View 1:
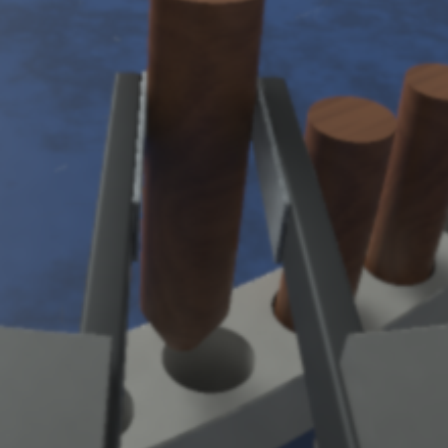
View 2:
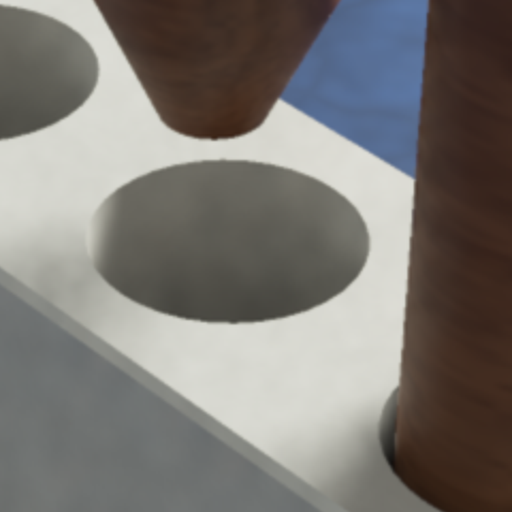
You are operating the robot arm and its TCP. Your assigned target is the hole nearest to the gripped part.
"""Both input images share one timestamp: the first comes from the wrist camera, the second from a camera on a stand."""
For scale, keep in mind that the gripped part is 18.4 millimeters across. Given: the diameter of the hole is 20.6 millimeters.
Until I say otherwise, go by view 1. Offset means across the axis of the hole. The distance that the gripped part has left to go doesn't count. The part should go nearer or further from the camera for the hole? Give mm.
Further, 0.7 mm.
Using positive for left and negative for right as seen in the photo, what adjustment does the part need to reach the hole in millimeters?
-6.2 mm
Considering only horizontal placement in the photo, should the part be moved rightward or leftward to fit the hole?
It should be moved rightward.
